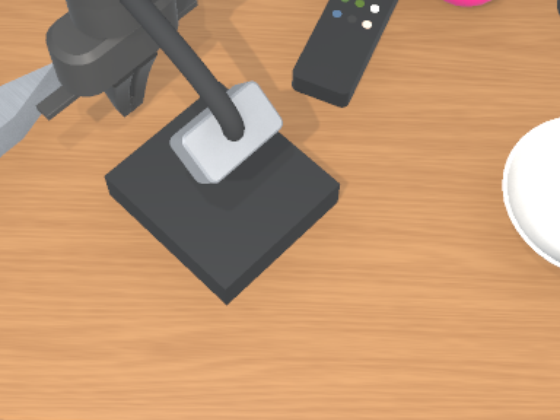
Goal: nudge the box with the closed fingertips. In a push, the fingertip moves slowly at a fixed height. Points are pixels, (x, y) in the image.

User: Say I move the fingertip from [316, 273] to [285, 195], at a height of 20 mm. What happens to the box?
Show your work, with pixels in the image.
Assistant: In the image, it goes mostly up.
The center of mass is at [223, 189]. Projected to the push's height, it's at [222, 185].
The push's line passes right of the center of mass.
Pushing up, right of the center of mass, turns it counterclockwise.
Answer: It slides, and turns counterclockwise by about 10° (seen from above).
